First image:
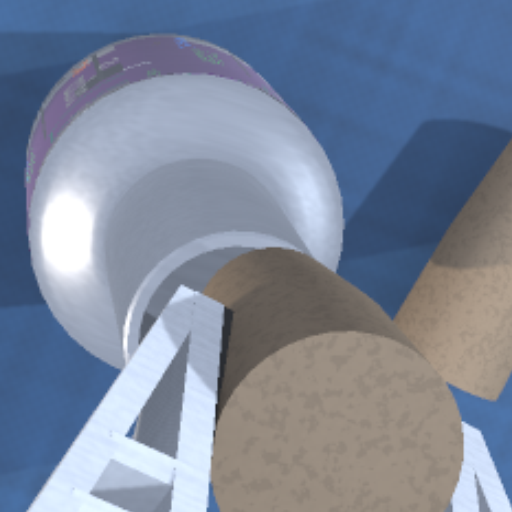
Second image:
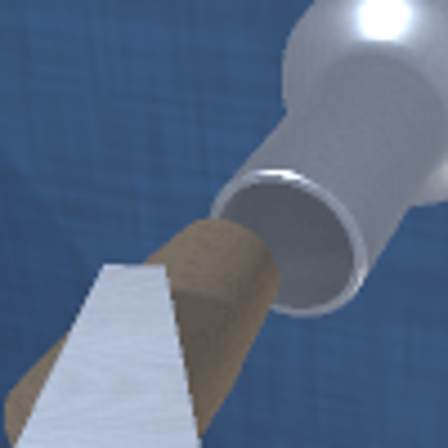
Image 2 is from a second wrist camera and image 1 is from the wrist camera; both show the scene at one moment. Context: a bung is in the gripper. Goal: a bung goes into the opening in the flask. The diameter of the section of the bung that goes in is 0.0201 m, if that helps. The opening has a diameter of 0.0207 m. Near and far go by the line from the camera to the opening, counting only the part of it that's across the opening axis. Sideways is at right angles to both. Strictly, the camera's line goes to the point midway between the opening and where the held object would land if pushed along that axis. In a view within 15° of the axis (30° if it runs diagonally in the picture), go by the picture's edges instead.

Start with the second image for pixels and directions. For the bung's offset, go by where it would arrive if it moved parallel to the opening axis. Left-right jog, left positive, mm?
-5 mm
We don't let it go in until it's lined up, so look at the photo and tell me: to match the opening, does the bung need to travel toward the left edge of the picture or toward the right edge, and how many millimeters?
Toward the right edge, 5 mm
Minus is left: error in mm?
-5 mm
